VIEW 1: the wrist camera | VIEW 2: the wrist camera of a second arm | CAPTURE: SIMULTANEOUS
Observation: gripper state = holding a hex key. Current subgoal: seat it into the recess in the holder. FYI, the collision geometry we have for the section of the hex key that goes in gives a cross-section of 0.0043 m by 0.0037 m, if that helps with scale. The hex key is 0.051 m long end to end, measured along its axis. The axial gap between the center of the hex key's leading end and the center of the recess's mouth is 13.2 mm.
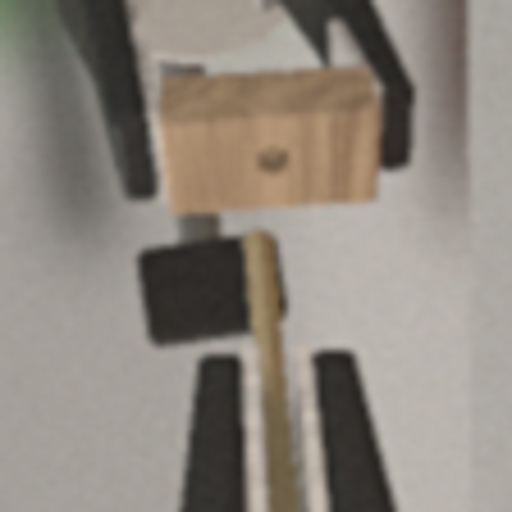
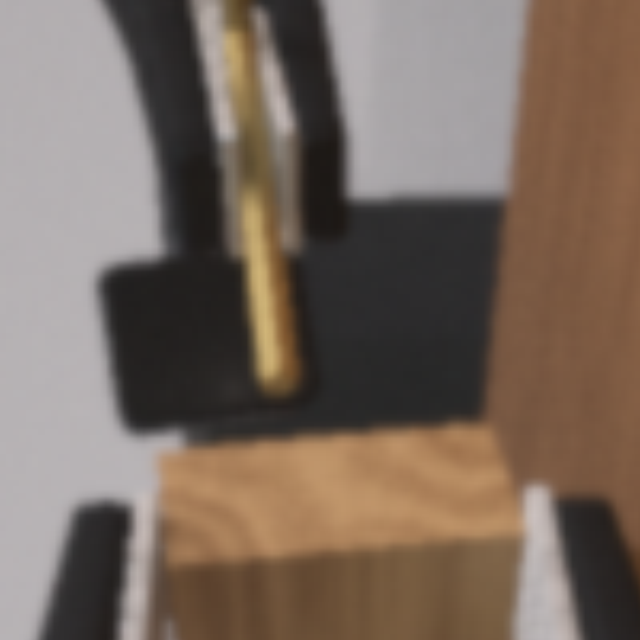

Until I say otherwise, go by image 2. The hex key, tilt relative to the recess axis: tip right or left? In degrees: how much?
4 deg left
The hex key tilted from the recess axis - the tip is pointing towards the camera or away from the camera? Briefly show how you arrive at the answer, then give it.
Tip at (280, 385)
50 mm back along its center line: (237, 26)
If it were straight, that would be at (233, 151)
The difference has a component of 132.9 px towards the camera
At about 7.92 px/mm, that's 132.9 / 7.92 = 16.8 mm
Its back end leans asin(16.8 / 50) = 20° that way, so its tip points away from the camera
So: away
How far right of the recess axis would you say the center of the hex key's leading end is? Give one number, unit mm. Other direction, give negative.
-2.1
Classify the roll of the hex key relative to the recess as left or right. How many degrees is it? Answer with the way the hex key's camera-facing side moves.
Can't tell exactly from this view: somewhere between 24 deg left and 15 deg right. A closer look or another angle would help.
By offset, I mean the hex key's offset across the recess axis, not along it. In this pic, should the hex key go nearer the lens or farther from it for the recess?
Farther
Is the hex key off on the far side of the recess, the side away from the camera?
No
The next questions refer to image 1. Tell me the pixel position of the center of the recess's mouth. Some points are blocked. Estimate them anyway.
(272, 160)
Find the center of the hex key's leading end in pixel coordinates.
(258, 236)
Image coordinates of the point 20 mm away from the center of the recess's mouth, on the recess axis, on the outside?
(280, 233)
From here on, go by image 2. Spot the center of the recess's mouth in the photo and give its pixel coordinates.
(326, 500)
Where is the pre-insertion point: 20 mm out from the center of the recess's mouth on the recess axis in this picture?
(299, 379)
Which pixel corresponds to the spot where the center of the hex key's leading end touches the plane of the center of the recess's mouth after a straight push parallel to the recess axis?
(296, 467)
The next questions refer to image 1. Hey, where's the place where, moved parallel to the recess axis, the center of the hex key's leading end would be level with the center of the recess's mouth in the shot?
(254, 189)
